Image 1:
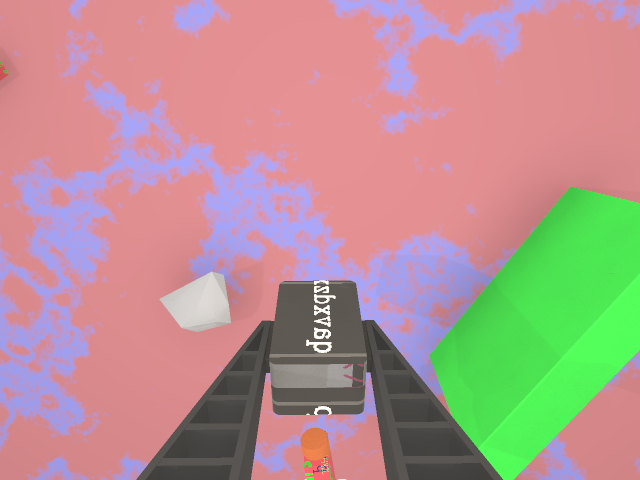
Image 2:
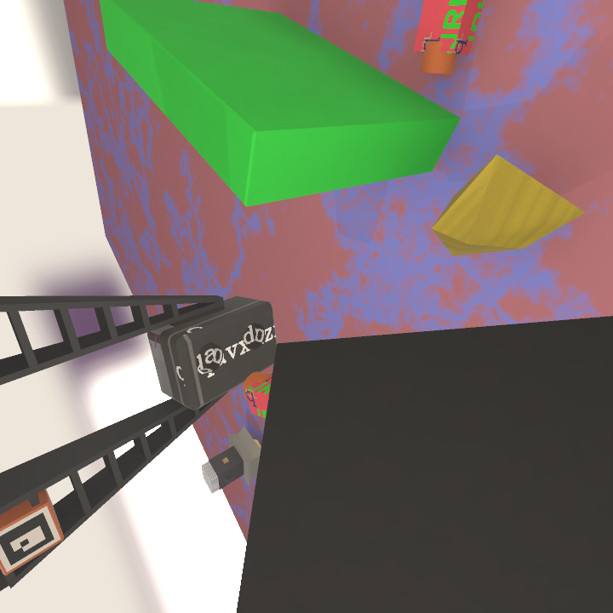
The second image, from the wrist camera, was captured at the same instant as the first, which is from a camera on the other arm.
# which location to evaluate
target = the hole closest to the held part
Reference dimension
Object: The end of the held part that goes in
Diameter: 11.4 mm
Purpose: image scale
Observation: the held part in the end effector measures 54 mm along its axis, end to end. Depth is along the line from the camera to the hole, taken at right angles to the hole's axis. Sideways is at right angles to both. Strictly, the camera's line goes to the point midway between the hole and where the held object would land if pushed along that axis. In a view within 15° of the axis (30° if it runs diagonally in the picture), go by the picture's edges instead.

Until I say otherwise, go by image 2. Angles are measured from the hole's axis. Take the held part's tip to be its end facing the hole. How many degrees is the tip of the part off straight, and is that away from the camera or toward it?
5°, away from the camera

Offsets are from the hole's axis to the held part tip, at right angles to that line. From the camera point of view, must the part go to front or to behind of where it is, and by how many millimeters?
To front, 4 mm

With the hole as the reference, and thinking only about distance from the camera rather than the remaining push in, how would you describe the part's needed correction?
Closer to the camera

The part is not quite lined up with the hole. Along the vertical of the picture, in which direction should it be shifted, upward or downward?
Upward

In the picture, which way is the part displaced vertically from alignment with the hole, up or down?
Down

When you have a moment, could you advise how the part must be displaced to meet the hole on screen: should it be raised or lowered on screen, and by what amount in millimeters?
Raised, 4 mm

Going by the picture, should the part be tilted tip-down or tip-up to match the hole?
tip-up

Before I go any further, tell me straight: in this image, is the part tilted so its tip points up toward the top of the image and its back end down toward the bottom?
No

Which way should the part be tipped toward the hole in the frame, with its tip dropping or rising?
rising
